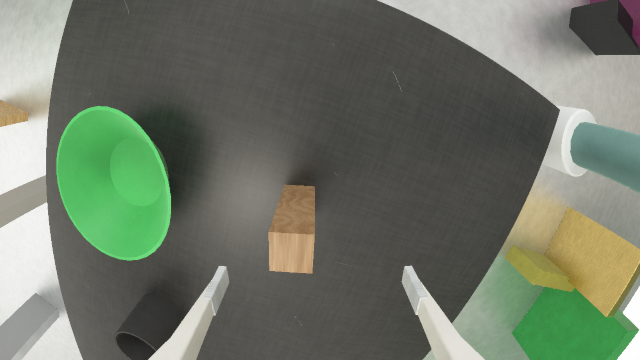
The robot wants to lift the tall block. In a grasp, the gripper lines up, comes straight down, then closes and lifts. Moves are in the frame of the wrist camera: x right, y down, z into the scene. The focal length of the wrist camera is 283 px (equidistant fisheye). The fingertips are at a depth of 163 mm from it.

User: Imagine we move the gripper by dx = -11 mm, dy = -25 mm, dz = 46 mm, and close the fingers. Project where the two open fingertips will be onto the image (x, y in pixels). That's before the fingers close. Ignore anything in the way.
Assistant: (231, 223) and (372, 224)

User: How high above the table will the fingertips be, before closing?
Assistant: 79 mm

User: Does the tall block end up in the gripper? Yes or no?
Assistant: Yes

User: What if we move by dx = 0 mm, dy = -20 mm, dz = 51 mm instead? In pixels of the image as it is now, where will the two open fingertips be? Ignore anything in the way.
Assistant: (247, 229) and (385, 229)

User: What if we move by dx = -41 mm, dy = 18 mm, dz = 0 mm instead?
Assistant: (174, 293) and (336, 303)
